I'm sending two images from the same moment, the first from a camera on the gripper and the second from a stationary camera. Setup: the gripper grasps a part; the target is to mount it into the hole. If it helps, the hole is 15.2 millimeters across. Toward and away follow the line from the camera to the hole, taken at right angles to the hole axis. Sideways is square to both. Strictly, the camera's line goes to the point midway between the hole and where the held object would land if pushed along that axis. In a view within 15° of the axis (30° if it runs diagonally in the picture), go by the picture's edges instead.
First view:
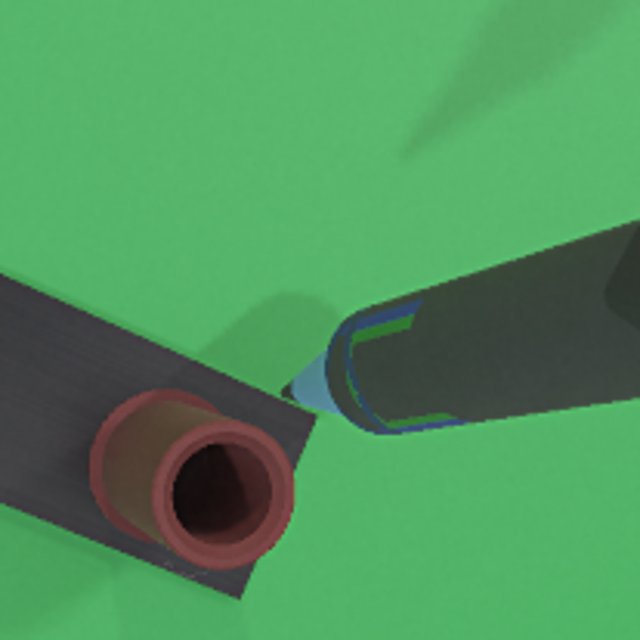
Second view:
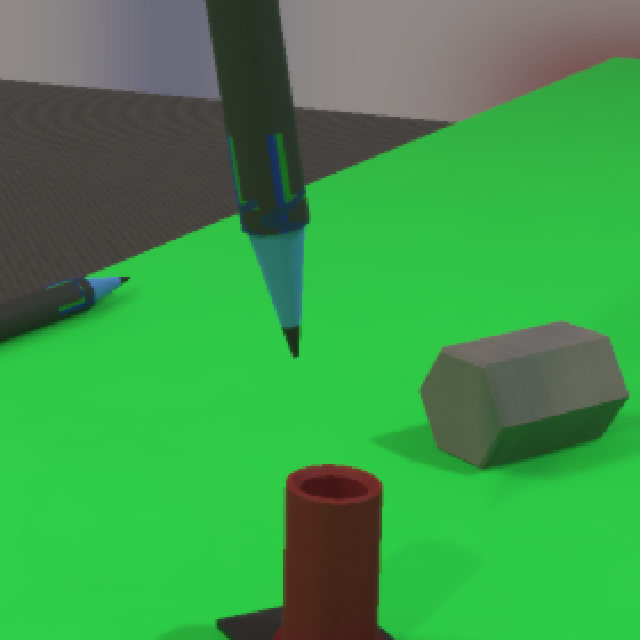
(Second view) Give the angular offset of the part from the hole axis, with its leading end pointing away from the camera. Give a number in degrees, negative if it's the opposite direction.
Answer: 4
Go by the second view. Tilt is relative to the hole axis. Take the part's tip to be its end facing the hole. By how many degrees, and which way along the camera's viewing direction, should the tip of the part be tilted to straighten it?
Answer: 4° toward the camera
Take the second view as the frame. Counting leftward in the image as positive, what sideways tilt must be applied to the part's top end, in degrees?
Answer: -9°
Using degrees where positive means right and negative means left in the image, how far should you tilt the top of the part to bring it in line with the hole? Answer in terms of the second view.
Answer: 9°
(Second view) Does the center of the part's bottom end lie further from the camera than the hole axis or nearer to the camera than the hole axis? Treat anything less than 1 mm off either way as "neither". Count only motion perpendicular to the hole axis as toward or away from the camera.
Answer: nearer
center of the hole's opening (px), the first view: x=225, y=495
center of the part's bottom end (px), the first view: x=285, y=393
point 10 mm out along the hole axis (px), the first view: x=243, y=504
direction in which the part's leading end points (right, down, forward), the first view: [-0.39, 0.15, 0.91]
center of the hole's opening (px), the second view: x=333, y=482
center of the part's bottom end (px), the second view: x=295, y=356
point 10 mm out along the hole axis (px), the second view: x=335, y=441
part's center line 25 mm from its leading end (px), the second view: x=278, y=246
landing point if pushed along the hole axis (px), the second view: x=292, y=506
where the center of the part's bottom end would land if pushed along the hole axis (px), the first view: x=217, y=377
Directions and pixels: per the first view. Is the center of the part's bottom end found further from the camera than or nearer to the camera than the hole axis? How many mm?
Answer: 7.2 mm nearer
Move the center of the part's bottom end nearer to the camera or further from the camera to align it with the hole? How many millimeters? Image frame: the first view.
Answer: 7.2 mm further
